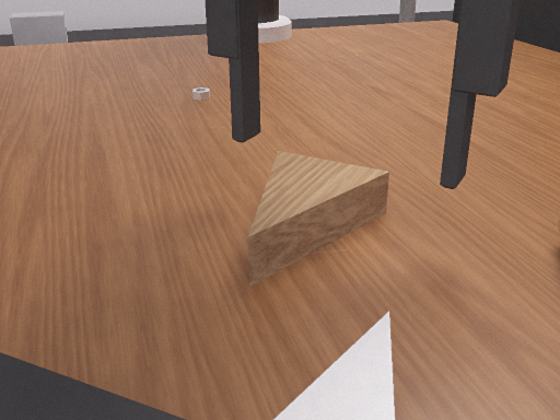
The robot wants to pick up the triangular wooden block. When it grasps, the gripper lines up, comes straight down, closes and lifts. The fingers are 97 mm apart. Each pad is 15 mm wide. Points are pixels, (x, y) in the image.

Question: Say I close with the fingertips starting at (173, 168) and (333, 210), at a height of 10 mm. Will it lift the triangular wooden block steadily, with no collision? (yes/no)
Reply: no
